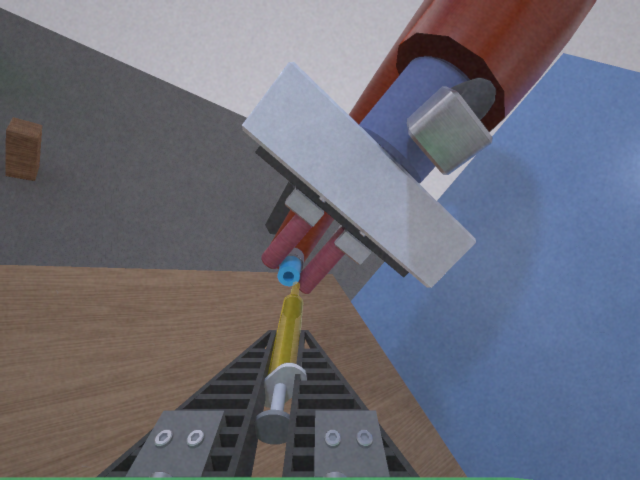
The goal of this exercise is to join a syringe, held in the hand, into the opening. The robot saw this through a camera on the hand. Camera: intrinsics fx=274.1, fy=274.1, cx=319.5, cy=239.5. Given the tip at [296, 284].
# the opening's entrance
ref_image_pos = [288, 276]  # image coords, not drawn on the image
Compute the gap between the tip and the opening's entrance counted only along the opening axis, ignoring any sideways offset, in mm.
18
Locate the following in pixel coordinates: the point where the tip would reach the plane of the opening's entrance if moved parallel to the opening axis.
[298, 271]
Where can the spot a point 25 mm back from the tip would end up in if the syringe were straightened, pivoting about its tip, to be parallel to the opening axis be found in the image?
[292, 308]
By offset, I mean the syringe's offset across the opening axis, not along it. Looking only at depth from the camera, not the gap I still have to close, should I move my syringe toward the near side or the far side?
Toward the far side.
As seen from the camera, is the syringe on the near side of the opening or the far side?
near
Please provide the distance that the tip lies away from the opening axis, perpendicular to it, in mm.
8
